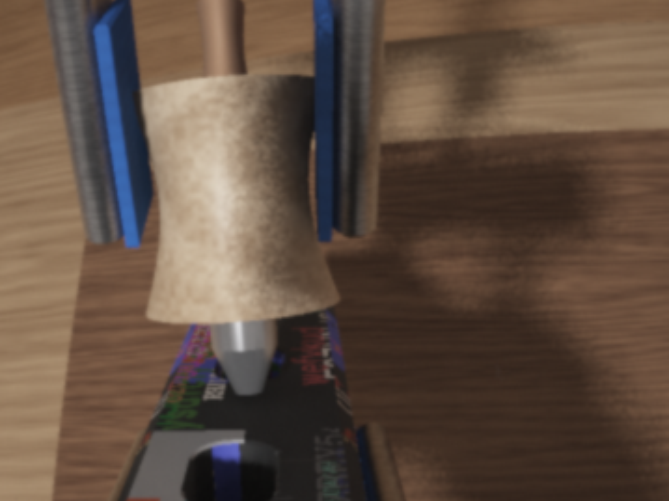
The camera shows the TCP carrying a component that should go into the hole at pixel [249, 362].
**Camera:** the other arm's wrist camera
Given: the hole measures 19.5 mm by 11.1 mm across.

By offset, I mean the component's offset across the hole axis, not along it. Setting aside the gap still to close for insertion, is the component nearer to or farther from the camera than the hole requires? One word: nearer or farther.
nearer

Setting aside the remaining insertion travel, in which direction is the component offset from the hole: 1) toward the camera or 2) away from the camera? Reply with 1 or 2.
1

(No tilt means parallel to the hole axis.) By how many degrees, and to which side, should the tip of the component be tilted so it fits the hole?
2° to the left

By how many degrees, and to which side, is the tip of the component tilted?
2° to the right

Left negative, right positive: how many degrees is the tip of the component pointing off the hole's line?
2°

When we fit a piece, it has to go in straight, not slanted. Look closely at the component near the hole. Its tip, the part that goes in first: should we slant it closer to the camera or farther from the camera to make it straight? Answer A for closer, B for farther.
B

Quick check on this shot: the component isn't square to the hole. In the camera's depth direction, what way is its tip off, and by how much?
Toward the camera, 6°

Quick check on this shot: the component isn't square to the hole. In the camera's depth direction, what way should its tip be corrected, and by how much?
Away from the camera, 6°
